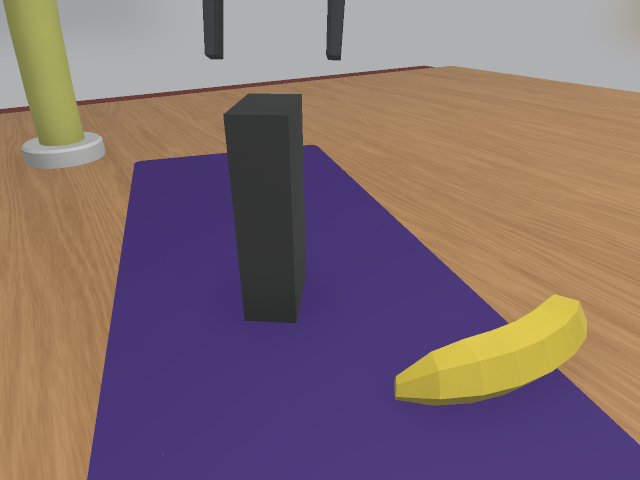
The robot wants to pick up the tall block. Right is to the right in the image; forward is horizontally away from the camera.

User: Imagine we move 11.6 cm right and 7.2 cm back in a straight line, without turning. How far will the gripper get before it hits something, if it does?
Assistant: All the way
